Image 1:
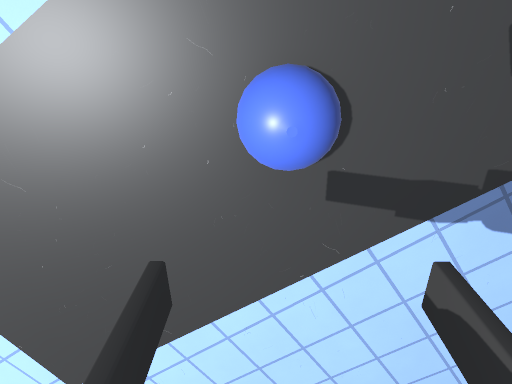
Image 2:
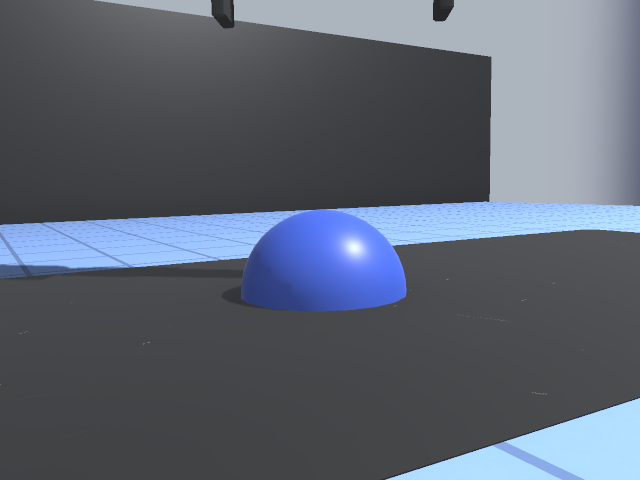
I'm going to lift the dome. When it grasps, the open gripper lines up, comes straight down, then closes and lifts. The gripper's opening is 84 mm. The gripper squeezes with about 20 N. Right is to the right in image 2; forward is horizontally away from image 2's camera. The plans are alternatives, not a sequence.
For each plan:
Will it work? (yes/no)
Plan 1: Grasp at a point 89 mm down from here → no
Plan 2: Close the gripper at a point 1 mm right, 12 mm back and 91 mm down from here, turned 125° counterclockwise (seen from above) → no
